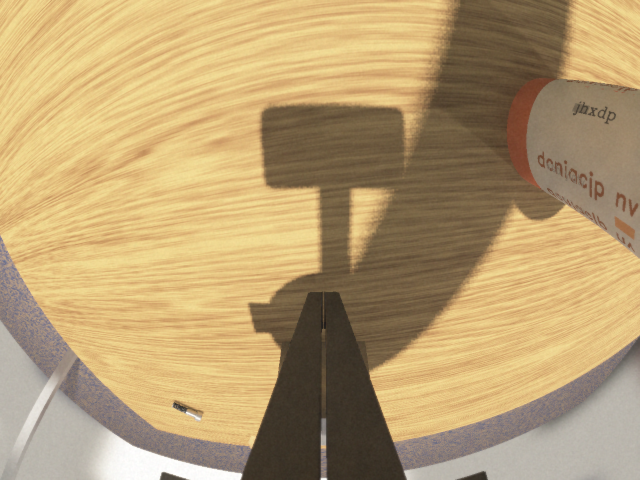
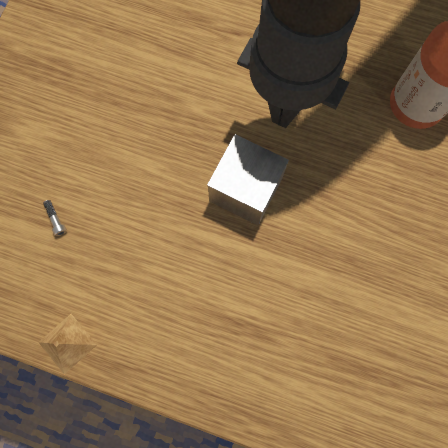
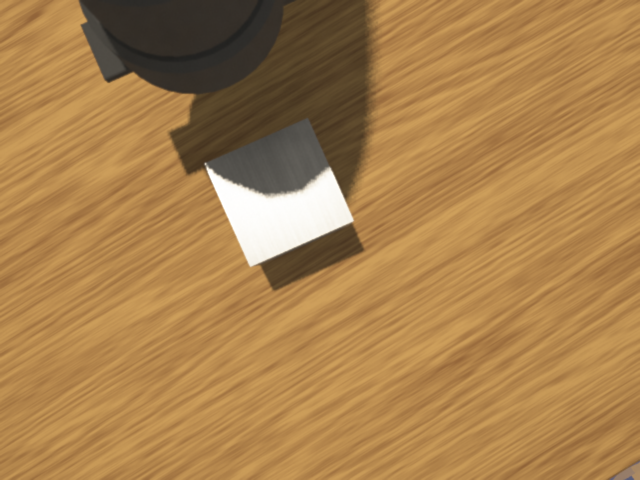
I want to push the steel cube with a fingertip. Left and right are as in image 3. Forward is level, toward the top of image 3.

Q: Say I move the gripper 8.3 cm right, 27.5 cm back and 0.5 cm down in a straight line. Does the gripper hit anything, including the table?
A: Yes.
